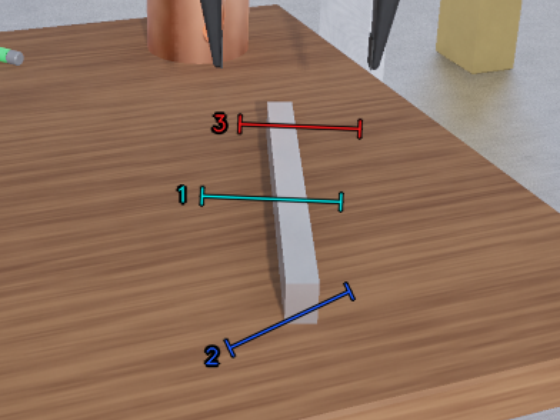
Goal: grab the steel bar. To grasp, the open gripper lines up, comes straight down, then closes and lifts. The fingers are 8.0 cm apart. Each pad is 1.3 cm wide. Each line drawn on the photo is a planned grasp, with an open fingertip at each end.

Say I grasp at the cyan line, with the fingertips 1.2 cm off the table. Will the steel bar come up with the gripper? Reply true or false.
true
